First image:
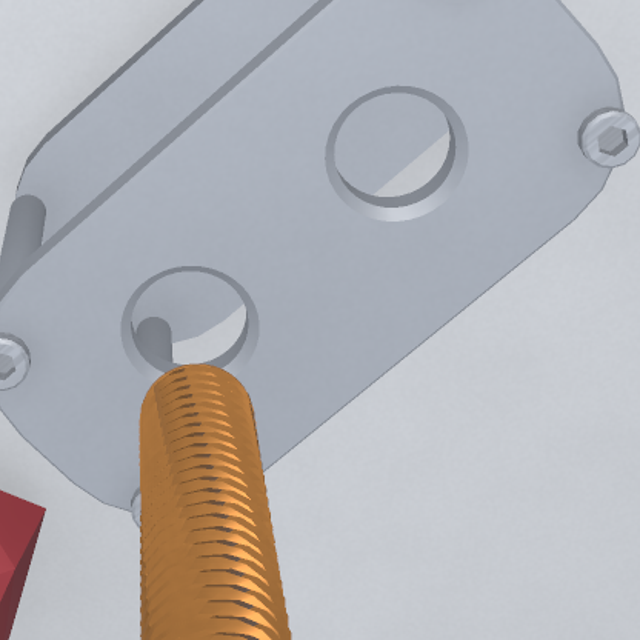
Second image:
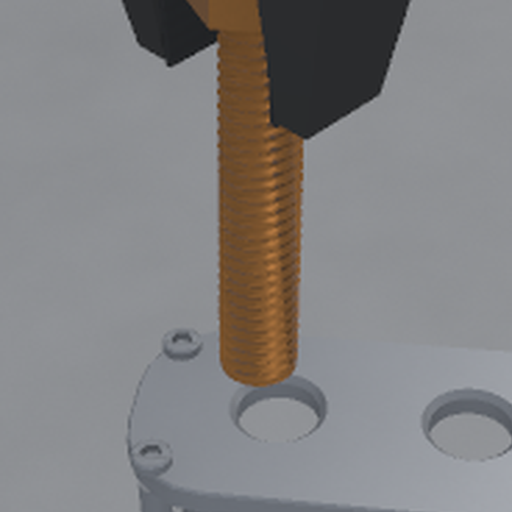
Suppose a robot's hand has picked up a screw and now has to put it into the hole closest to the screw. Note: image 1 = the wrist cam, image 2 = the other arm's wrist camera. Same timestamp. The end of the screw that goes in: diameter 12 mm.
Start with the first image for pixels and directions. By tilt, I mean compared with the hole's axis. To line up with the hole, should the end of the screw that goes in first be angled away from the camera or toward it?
toward
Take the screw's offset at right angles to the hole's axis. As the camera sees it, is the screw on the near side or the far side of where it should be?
the far side
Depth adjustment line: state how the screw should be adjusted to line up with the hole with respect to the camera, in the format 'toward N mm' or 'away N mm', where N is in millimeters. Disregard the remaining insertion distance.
toward 3.7 mm
